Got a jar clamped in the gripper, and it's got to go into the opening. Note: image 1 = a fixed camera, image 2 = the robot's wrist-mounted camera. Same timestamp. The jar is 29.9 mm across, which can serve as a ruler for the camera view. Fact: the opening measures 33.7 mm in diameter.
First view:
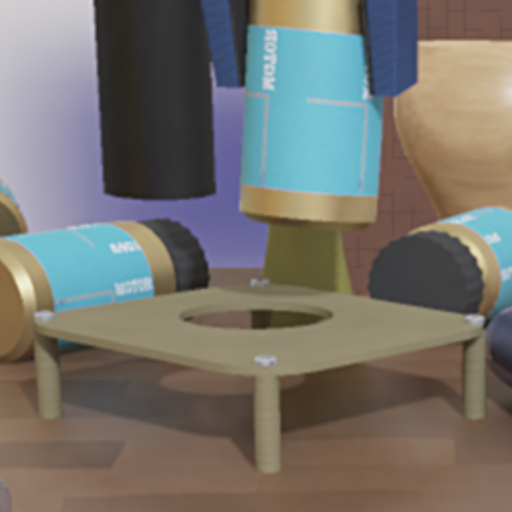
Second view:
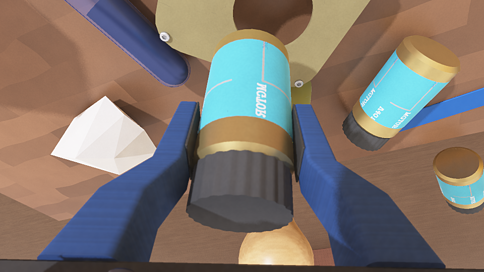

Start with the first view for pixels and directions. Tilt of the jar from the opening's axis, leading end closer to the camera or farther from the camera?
closer
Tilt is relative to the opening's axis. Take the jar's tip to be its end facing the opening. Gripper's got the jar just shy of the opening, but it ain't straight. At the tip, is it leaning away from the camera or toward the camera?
Toward
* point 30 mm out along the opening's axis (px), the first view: [252, 179]
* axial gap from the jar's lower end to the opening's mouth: 19.7 mm
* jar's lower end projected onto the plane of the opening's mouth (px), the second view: [251, 33]
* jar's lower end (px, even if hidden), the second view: [251, 59]
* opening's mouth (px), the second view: [272, 14]
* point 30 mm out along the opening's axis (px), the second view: [276, 55]
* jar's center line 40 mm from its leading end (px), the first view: [317, 40]
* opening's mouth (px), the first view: [256, 315]
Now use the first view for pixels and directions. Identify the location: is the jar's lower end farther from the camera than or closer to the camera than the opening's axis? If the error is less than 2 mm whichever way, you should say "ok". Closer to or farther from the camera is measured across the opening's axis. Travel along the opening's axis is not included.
farther
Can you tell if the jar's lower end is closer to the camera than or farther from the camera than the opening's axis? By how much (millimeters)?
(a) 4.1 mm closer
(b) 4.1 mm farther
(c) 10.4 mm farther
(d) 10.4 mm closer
b
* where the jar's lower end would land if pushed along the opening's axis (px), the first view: [310, 311]
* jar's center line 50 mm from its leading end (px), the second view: [242, 170]
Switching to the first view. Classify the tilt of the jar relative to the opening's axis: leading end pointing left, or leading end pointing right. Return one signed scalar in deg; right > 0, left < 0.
-5
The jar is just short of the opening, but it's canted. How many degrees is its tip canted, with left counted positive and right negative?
+5°
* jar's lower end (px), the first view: [307, 224]
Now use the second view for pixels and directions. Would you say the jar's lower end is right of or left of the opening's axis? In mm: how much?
left, 9.6 mm
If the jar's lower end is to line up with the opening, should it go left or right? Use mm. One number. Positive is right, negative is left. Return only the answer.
9.6
